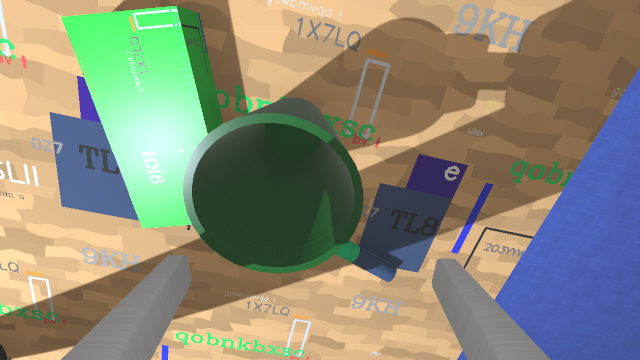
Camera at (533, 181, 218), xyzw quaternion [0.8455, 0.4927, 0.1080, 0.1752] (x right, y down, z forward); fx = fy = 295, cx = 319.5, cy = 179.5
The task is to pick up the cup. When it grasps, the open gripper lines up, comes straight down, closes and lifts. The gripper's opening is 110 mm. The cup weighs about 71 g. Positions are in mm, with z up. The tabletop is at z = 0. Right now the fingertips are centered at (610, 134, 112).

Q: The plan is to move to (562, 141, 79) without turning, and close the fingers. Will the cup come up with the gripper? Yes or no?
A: Yes

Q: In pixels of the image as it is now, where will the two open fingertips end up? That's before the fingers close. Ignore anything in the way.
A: (163, 147) and (388, 152)

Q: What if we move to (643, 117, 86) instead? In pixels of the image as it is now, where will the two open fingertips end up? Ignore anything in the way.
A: (220, 288) and (409, 290)
